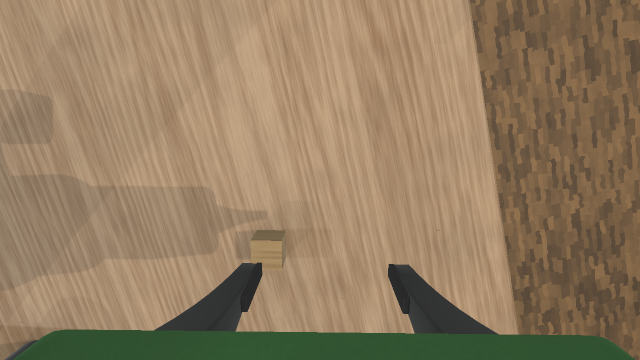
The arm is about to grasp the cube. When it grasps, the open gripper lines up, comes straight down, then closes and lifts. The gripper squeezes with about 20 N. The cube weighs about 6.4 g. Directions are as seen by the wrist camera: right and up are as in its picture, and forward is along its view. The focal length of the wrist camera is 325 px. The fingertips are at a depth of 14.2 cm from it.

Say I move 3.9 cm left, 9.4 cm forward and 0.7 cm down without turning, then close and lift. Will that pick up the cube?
Yes.
